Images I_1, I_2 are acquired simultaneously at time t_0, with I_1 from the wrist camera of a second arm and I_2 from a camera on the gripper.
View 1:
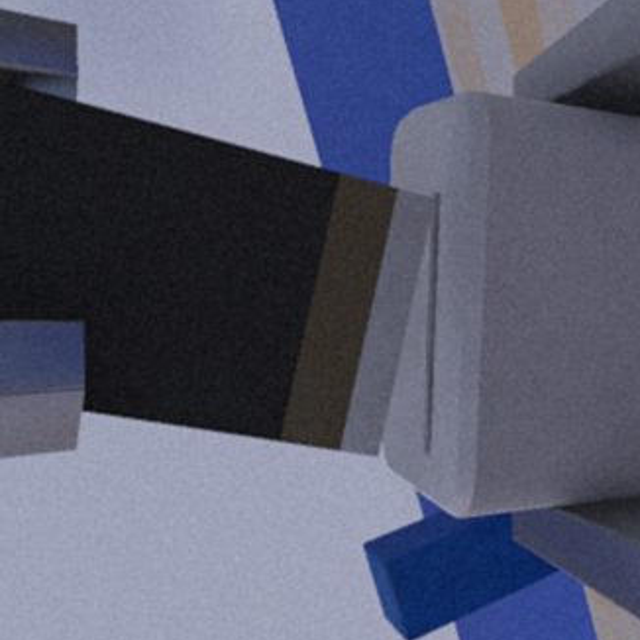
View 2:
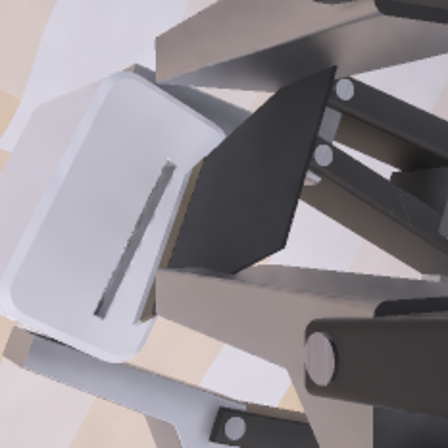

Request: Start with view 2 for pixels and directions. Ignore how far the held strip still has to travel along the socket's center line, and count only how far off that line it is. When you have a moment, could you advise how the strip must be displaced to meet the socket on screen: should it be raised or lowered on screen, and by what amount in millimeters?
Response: Raised, 1.3 mm
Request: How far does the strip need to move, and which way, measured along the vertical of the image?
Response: 1.3 mm toward the top
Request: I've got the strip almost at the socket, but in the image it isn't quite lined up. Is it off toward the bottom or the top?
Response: bottom
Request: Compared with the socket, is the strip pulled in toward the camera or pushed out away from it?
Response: Pushed out
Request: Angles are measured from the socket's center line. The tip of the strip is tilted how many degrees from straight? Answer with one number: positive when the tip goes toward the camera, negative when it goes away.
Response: -7°
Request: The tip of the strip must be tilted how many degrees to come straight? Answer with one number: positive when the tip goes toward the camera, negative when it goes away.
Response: +7°
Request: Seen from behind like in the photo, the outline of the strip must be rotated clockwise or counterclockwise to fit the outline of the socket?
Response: clockwise
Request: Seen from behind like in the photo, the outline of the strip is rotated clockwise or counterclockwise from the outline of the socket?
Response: counterclockwise
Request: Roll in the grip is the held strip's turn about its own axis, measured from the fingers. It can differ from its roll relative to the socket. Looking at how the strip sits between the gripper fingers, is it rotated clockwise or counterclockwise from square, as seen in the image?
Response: Clockwise
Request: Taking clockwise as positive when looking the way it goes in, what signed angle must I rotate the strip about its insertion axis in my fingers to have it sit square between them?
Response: -24°
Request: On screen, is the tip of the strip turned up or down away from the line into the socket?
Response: down
